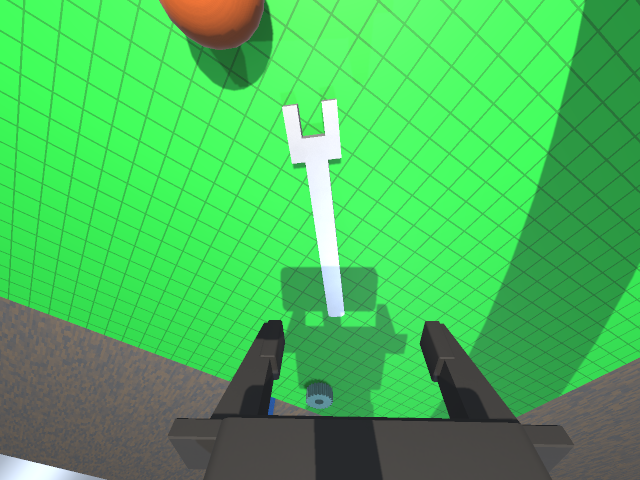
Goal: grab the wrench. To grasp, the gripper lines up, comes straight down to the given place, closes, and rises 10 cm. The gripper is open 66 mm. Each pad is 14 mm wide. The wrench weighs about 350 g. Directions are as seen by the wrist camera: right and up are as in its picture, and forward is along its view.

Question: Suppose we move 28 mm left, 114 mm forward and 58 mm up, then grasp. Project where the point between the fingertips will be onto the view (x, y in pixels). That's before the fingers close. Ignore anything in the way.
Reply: [305, 224]

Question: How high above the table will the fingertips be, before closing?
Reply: 8 mm

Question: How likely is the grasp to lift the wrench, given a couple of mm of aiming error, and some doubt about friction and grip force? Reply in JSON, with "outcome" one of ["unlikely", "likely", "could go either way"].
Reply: {"outcome": "could go either way"}

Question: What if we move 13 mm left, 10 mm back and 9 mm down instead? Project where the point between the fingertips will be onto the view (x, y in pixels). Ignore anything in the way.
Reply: [326, 360]

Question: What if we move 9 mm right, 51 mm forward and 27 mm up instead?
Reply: [356, 266]

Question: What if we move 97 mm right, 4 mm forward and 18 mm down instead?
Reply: [548, 365]

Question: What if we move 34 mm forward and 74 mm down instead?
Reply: [345, 435]
